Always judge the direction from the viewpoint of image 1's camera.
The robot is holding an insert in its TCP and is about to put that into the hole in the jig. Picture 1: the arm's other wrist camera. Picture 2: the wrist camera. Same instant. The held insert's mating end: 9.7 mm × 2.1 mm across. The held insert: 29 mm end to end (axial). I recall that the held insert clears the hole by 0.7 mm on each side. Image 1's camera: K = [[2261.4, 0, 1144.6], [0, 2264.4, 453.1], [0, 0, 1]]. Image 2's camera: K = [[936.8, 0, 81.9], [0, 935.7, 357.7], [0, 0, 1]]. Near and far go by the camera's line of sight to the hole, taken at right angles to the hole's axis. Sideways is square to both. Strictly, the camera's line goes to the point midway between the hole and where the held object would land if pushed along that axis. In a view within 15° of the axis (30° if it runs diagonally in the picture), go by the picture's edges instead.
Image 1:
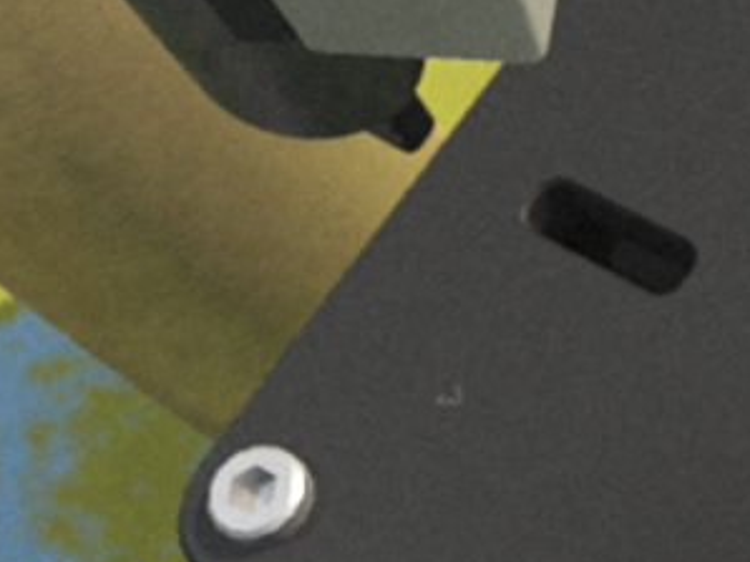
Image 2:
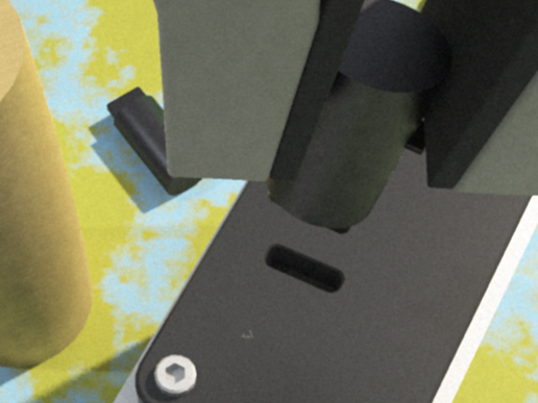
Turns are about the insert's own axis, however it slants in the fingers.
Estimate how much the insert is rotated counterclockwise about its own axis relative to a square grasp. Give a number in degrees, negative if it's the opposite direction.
-25.2
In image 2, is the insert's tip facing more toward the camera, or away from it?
Away
